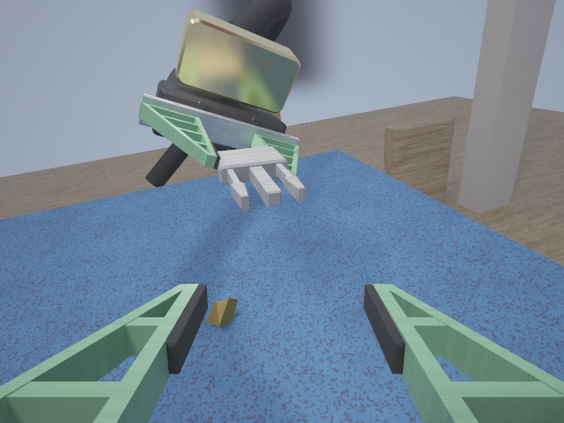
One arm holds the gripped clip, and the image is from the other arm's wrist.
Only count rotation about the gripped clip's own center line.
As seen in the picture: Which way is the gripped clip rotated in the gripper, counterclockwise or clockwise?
counterclockwise
